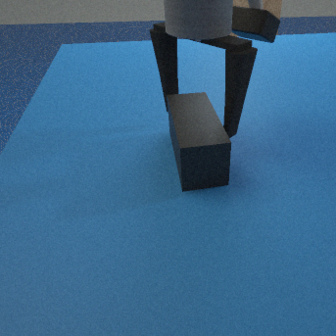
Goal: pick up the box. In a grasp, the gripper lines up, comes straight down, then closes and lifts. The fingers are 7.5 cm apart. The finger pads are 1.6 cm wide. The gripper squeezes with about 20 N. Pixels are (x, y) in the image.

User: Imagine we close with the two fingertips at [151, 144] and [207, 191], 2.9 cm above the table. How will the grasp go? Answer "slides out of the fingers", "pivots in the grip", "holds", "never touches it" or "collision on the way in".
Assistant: slides out of the fingers
